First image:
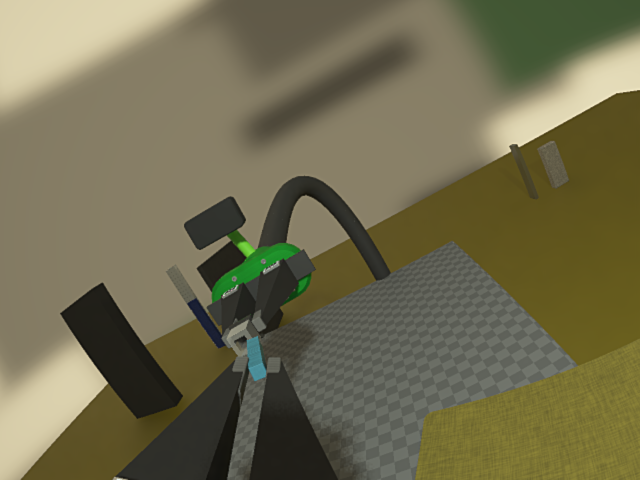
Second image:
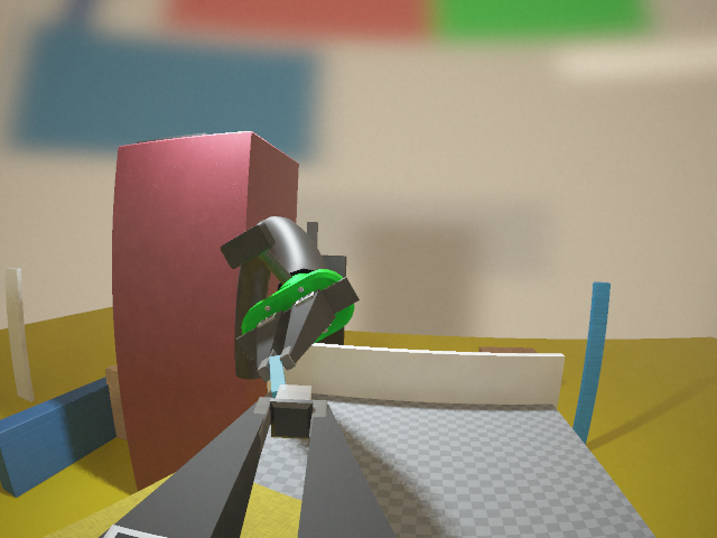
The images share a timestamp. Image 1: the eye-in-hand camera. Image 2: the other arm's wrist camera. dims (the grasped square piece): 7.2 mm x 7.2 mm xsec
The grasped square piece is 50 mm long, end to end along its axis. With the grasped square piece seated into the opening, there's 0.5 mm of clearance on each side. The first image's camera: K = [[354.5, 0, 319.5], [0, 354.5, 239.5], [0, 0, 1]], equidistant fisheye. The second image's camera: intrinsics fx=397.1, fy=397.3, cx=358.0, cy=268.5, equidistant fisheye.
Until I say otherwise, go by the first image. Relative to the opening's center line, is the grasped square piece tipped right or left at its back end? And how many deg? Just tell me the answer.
right, 6 degrees
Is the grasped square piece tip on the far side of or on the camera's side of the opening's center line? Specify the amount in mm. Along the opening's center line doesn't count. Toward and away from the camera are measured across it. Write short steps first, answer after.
The first image: tip at (254, 343), opening at (242, 343)
The second image: tip at (280, 397), opening at (296, 399)
Let g be the gap along the axis, d the offset away from the first image's camera, and s the offset to the right in the first image
s ≈ 7.0 mm
In the first image it looks -2.5 mm out along the axis: 0.41 g + 0.91 d - 0.03 s = -2.5
In the second image it looks -1.0 mm out along the axis: 0.43 g - 0.44 d - 0.78 s = -1.0
Solving: g = 5.3 mm, d = -4.9 mm
Answer: camera's side, 4.9 mm
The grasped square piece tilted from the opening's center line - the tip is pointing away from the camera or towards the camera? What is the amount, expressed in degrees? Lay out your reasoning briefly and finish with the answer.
Tip at (254, 343)
30 mm back along its center line: (256, 359)
If it were straight, that would be at (248, 365)
The difference has a component of 7.8 px towards the camera
At about 1.69 px/mm, that's 7.8 / 1.69 = 4.6 mm
Its back end leans asin(4.6 / 30) = 9° that way, so its tip points away from the camera
Answer: away, 9 degrees
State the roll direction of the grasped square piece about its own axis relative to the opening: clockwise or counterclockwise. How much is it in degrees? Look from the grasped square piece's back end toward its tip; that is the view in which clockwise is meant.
clockwise, 10 degrees
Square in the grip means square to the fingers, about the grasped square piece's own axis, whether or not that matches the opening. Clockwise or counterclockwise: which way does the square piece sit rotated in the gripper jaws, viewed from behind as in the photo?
Counterclockwise
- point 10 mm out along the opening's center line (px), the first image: (240, 349)
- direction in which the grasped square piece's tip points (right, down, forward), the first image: [-0.21, 0.01, 0.98]
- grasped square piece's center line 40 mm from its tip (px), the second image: (276, 367)
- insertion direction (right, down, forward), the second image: [0.06, 0.11, -0.99]
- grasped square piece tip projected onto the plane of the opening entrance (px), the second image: (278, 402)
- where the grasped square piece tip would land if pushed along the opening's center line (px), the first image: (255, 340)
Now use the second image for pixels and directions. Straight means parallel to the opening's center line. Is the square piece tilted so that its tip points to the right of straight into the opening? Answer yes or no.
yes
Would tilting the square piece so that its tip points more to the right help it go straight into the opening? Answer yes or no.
no
